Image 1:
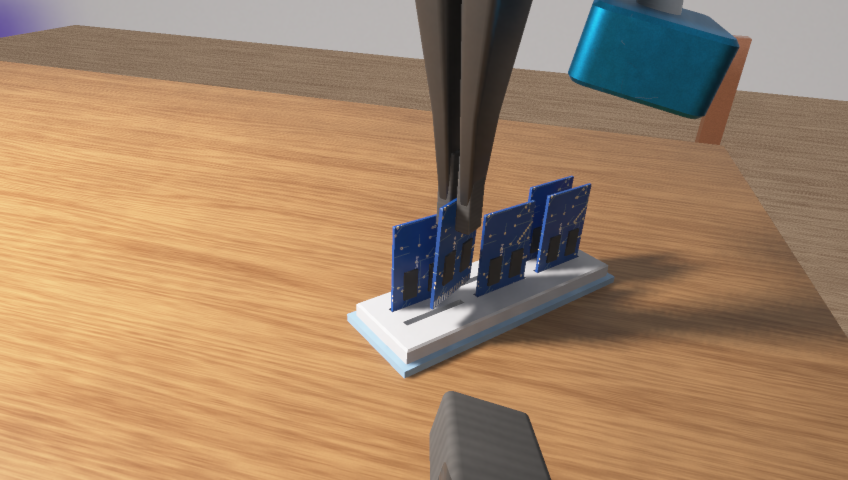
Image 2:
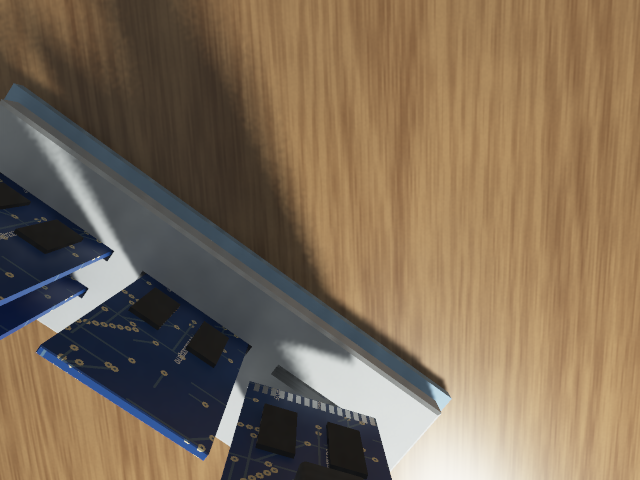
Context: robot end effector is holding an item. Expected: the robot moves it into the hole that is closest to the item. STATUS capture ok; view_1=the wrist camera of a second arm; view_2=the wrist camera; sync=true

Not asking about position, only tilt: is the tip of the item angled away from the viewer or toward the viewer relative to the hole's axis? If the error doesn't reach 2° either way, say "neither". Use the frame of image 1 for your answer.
neither
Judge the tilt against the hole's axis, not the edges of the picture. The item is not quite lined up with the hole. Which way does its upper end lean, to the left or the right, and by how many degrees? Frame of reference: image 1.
To the right, 2°
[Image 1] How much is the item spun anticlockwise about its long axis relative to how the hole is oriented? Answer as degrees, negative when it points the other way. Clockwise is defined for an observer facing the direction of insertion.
19
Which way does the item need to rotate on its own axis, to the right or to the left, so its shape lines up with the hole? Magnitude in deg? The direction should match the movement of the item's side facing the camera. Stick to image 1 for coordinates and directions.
19° left
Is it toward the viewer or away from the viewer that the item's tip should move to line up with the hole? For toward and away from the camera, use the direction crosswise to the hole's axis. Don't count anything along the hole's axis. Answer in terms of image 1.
toward
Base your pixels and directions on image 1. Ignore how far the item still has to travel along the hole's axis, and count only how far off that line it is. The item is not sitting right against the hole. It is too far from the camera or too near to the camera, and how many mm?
Too far from the camera, by 2.0 mm.
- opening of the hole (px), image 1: (434, 312)
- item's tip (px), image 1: (450, 293)
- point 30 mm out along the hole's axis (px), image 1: (438, 255)
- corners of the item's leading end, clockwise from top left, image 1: (429, 308), (466, 278), (469, 279), (432, 309)
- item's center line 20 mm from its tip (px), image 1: (455, 255)
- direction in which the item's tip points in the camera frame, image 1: [-0.07, 0.86, 0.50]
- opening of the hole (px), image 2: (325, 404)
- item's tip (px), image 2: (312, 402)
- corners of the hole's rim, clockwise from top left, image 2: (278, 364), (379, 434), (371, 443), (270, 374)
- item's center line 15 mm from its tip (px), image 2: (312, 438)
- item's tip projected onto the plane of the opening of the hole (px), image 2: (312, 382)
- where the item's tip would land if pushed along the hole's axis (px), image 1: (449, 310)
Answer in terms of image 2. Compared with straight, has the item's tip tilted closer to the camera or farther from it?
Farther from the camera.
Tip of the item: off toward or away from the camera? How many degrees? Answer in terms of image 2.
Away, 2°
